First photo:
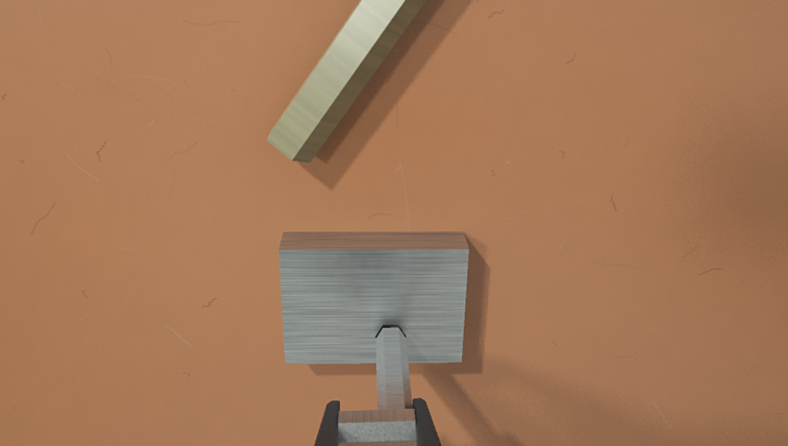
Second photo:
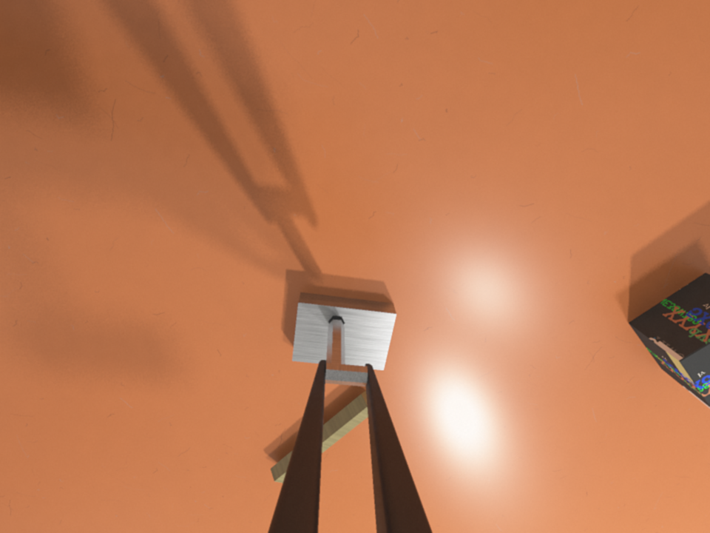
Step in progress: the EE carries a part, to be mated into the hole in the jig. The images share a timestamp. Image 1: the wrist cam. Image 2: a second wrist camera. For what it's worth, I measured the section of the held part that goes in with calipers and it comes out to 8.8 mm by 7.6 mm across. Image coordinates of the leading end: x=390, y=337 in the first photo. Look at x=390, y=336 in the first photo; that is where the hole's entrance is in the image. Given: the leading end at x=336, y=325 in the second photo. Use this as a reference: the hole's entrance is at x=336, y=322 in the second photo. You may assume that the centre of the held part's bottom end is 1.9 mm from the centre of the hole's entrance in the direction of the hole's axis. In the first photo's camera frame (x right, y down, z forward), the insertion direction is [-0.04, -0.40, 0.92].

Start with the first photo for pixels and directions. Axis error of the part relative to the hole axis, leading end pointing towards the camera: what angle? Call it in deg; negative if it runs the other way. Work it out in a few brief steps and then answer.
If it were straight, the part would be seen about 33° from end-on
It's seen about 33° from end-on
Its tail end leans 33 - 33 = 0°
Answer: 0
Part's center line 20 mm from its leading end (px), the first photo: x=393, y=379
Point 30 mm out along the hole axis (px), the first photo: x=394, y=401
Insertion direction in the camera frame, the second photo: [-0.04, -0.40, 0.92]
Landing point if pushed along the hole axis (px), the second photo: x=336, y=323
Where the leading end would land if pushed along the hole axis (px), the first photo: x=390, y=334
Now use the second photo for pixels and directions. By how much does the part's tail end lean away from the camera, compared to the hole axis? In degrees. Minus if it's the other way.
0
